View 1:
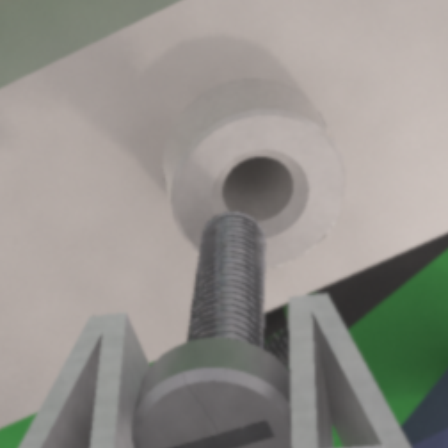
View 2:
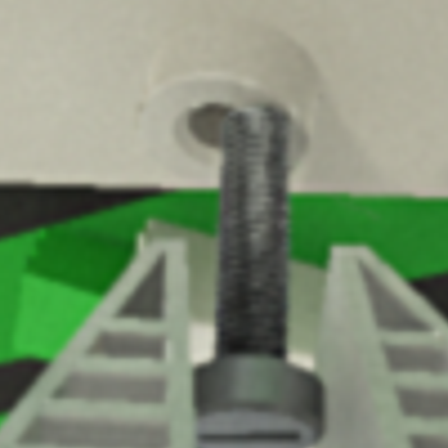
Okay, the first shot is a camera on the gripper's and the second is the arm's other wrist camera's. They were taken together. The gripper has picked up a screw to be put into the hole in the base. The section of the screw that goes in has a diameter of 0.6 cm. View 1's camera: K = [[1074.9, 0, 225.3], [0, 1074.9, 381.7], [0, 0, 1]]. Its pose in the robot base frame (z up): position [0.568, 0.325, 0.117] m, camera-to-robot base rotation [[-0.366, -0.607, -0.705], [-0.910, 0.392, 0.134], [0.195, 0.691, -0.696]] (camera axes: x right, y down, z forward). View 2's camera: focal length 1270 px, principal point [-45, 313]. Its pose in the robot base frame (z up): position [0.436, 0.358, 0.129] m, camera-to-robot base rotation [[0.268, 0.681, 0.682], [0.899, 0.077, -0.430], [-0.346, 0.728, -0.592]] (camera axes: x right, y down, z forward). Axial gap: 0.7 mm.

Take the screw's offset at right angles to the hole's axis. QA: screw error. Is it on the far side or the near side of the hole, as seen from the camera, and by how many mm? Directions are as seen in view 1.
Far side, 3.0 mm
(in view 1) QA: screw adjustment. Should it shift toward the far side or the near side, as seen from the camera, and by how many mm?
Near side, 3.0 mm
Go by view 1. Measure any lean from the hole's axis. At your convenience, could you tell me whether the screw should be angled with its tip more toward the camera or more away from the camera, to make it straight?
Toward
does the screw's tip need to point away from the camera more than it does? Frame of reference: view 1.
no
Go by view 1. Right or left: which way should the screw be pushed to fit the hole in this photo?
It should be pushed to the right.
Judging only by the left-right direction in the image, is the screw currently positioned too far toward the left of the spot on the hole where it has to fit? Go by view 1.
Yes
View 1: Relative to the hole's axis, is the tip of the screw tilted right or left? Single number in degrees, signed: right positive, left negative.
+9
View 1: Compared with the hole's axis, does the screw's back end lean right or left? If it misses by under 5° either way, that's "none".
Left
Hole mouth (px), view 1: [260, 195]
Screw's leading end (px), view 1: [233, 240]
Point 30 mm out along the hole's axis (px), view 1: [336, 406]
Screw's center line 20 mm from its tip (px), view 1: [223, 362]
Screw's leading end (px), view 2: [255, 123]
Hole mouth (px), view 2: [219, 136]
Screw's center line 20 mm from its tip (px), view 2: [251, 323]
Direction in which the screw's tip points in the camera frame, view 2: [0.12, -0.88, 0.45]
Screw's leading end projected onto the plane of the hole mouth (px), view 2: [257, 117]
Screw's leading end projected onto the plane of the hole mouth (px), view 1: [232, 236]
